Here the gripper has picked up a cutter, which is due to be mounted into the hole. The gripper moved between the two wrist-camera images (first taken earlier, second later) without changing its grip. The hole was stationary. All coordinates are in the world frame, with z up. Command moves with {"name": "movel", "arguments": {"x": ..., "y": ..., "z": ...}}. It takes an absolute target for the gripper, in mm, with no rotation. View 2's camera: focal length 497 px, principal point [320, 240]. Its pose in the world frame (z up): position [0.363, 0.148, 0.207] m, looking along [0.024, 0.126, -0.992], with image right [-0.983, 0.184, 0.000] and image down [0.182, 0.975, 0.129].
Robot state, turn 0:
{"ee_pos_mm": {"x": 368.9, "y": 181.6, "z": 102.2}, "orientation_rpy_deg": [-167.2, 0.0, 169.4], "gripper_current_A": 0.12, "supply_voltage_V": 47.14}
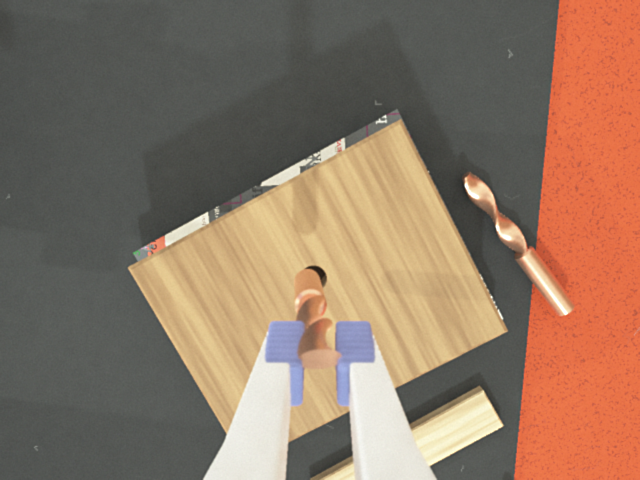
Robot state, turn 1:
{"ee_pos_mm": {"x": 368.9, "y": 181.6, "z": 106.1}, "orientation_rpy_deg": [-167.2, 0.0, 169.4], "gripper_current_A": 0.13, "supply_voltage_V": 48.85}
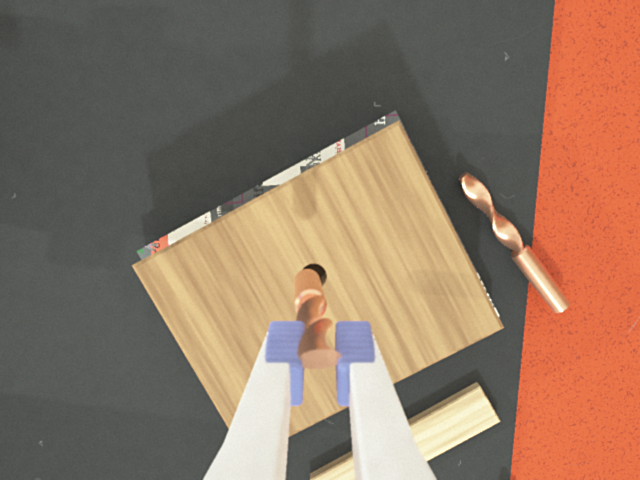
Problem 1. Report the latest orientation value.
[-167.2, 0.0, 169.4]
